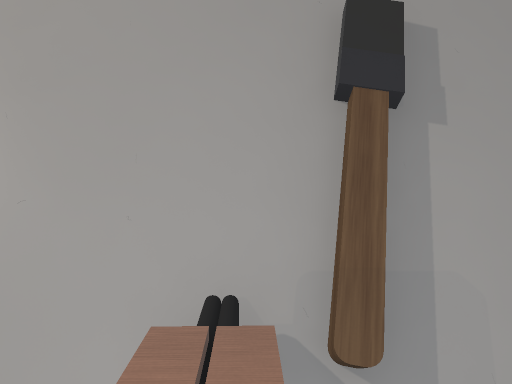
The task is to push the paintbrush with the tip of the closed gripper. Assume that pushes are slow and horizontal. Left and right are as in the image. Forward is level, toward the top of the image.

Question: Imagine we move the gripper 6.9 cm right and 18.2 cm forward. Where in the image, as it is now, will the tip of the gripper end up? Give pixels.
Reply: (348, 4)

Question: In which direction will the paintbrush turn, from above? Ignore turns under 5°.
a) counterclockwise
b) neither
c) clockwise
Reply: b
